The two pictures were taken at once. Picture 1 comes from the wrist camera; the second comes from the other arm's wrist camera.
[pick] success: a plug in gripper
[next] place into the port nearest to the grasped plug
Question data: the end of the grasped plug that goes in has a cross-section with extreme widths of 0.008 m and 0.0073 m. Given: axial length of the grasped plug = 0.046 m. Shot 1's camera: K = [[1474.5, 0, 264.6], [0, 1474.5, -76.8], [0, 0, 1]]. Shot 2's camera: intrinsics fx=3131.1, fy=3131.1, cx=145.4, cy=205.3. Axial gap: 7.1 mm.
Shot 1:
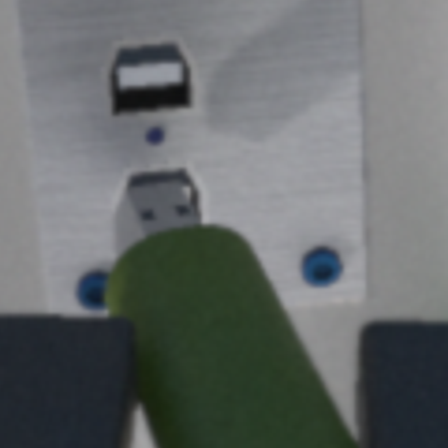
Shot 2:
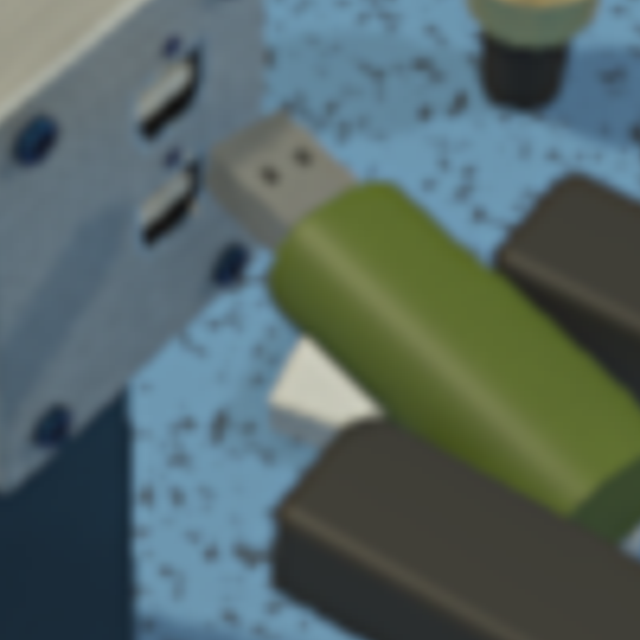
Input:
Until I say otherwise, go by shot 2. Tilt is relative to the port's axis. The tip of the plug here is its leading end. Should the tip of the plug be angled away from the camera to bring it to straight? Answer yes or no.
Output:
no

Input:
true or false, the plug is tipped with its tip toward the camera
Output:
false

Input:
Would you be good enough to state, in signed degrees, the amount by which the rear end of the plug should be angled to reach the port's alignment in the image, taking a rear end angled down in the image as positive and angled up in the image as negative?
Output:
-8.3°

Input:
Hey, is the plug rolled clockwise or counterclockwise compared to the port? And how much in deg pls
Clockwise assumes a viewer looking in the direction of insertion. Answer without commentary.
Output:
3.8° clockwise

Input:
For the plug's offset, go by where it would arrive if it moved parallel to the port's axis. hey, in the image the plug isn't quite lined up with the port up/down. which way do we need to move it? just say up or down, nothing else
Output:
up

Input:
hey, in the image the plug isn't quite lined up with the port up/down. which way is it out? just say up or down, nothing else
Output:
down

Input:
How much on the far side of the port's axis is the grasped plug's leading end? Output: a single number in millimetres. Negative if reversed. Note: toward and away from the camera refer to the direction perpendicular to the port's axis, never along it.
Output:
3.0

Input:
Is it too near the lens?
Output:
No
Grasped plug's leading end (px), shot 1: [152, 214]
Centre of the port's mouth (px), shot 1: [160, 202]
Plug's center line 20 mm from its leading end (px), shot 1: [203, 332]
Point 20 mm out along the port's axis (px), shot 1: [170, 313]
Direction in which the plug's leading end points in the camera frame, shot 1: [-0.30, -0.35, 0.89]
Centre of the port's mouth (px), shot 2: [170, 97]
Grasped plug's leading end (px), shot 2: [241, 155]
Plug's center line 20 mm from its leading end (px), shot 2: [394, 301]
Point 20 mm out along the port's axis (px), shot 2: [353, 219]
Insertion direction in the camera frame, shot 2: [-0.75, -0.52, 0.42]
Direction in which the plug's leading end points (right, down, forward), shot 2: [-0.61, -0.60, 0.52]
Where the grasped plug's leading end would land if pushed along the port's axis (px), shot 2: [177, 113]
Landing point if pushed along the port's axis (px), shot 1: [149, 178]

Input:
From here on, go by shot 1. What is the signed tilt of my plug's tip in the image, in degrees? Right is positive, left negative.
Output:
-10.8°

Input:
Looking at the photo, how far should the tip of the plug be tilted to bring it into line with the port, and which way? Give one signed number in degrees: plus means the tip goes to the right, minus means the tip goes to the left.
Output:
10.8°
